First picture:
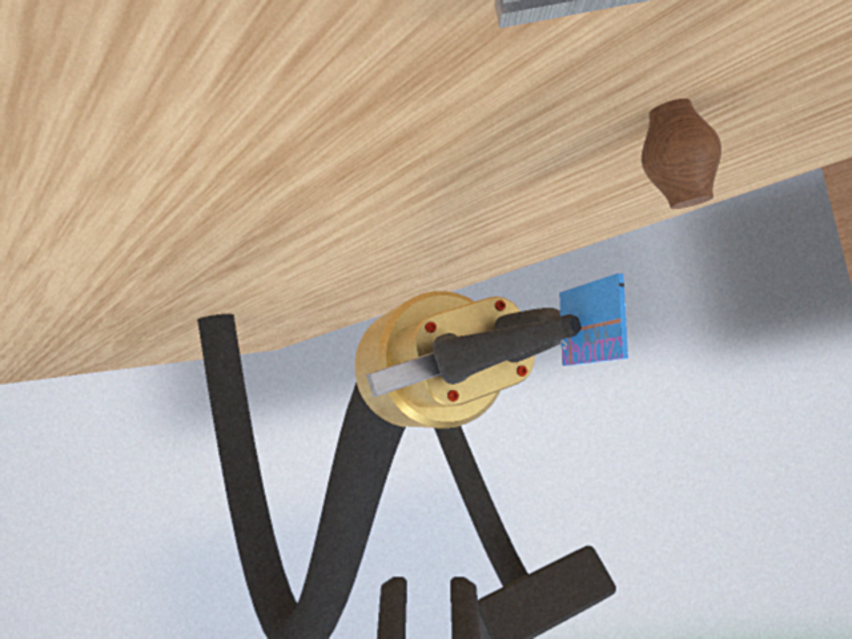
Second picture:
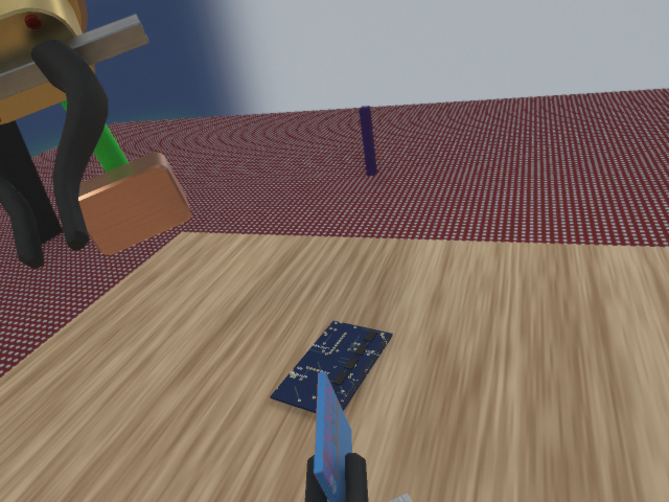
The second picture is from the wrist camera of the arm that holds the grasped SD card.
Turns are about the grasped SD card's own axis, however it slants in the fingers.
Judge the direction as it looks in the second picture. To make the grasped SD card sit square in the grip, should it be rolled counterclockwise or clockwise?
Clockwise

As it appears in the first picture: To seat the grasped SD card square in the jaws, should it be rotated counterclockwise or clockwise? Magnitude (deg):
18 degrees counterclockwise

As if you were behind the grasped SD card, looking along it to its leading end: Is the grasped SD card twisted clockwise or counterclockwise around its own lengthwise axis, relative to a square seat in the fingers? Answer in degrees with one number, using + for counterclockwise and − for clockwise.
18

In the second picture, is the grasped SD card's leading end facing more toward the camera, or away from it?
Away

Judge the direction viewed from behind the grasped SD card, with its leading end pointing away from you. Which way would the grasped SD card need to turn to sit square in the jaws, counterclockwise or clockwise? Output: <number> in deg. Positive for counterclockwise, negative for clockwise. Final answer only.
-18
